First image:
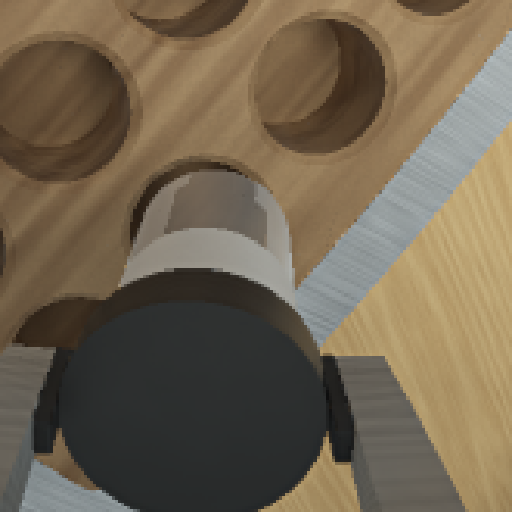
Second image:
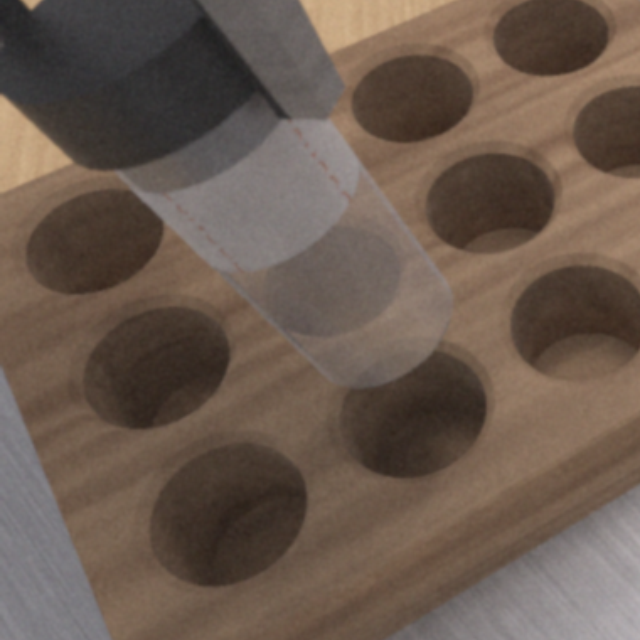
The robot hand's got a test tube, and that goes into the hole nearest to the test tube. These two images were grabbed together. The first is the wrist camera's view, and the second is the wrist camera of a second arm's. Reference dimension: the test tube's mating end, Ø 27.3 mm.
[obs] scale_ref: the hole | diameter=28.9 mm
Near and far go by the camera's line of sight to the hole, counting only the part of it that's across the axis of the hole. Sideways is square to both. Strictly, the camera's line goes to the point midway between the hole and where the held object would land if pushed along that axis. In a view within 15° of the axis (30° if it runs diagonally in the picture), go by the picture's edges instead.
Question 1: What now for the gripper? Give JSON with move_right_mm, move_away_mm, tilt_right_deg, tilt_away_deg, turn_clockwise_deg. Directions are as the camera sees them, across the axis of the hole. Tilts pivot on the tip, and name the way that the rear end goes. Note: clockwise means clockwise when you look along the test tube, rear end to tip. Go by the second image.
{"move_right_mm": -2.5, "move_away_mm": -5.5, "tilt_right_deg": 11, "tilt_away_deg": -12, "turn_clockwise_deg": 0}
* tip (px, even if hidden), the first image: (214, 238)
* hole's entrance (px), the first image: (201, 230)
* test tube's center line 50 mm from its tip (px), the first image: (198, 365)
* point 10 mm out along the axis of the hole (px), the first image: (213, 248)
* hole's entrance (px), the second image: (411, 407)
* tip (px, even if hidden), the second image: (386, 327)
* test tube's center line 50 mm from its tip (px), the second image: (193, 105)
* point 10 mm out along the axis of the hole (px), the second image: (397, 381)
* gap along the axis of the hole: 18.9 mm
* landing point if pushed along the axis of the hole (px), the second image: (412, 380)
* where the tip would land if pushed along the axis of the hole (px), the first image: (192, 205)
